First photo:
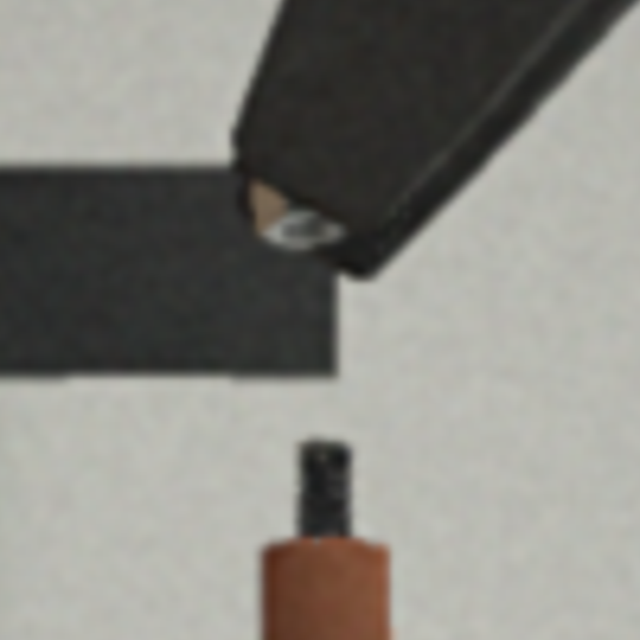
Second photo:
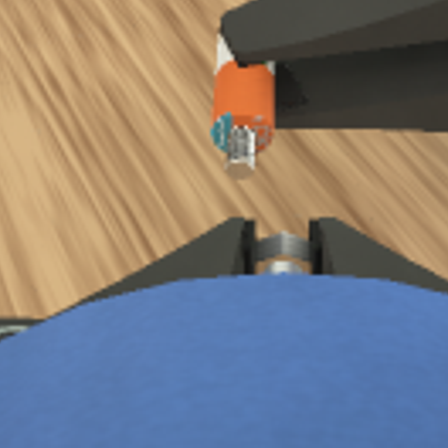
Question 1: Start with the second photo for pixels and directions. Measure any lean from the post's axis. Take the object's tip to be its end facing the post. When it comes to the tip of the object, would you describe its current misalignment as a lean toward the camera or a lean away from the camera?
Toward
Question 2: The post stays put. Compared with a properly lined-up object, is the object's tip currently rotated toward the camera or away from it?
The tip is rotated 6.5° toward the camera.
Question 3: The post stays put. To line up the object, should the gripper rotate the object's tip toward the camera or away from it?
Rotate the tip 6.5° away from the camera.
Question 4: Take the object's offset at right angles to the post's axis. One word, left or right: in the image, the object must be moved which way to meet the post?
left
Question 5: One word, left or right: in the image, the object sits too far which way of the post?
right
